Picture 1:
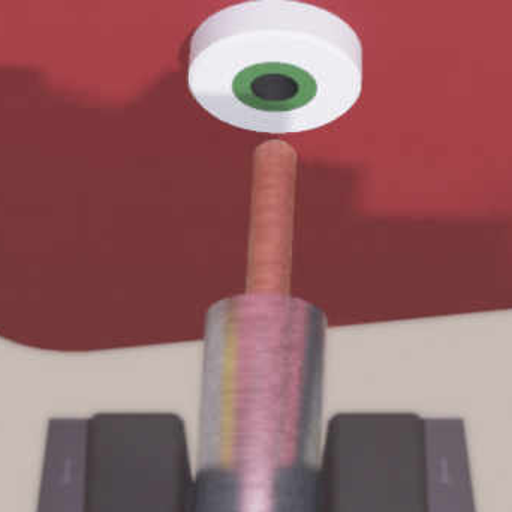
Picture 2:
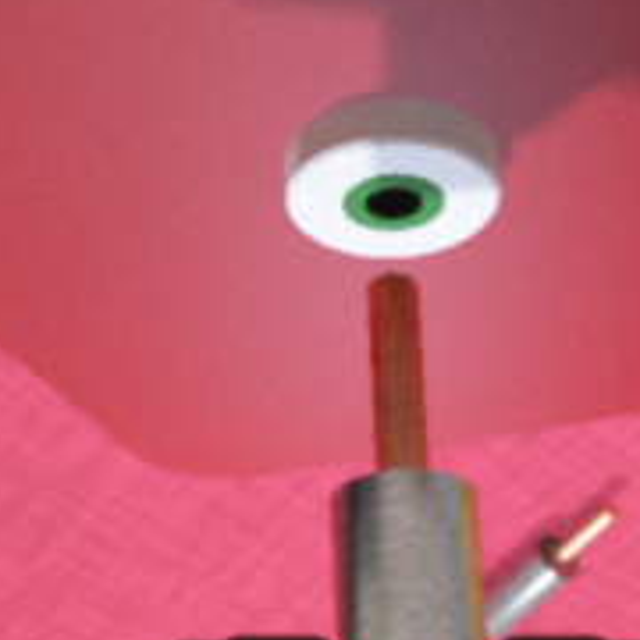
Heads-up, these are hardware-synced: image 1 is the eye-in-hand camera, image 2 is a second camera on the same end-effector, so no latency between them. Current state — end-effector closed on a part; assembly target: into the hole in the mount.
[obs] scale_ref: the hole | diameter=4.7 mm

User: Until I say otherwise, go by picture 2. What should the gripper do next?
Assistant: It's lined up and straight, so guide it straight in.
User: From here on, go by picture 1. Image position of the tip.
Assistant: (275, 147)
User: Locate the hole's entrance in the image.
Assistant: (274, 87)
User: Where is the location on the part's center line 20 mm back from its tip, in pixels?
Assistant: (265, 341)
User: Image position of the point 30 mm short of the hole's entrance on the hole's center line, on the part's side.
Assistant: (263, 376)
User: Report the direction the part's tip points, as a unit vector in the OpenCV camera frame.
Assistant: [0.05, -0.94, 0.35]
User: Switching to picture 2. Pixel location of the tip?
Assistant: (392, 280)
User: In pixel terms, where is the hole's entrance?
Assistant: (393, 203)
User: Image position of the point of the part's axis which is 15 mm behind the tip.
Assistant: (401, 460)
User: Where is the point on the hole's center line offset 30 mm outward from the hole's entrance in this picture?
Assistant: (407, 564)
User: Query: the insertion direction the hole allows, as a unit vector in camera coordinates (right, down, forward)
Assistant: [-0.04, -0.96, 0.28]
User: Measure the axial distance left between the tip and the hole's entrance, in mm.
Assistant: 6.7
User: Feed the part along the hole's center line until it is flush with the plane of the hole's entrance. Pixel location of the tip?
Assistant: (389, 203)
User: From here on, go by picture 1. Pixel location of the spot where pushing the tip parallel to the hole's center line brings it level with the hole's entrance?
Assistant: (277, 87)
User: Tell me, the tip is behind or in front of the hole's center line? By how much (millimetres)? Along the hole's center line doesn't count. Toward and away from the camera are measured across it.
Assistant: 0.0 mm
